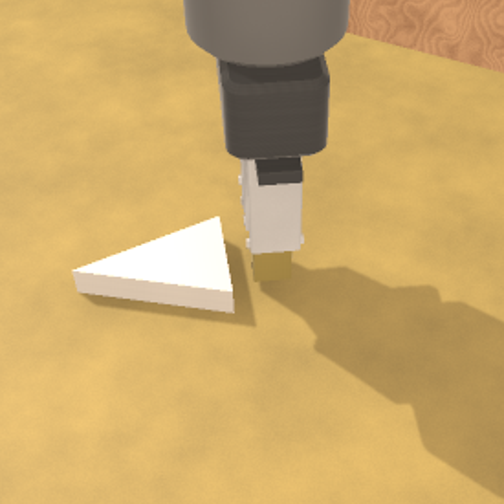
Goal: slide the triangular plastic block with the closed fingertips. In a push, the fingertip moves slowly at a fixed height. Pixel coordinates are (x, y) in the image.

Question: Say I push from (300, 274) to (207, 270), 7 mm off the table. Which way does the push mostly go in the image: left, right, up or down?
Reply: left

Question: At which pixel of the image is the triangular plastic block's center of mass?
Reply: (176, 269)

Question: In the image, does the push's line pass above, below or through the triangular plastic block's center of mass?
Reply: Through it

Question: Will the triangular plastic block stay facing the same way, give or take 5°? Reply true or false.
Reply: true
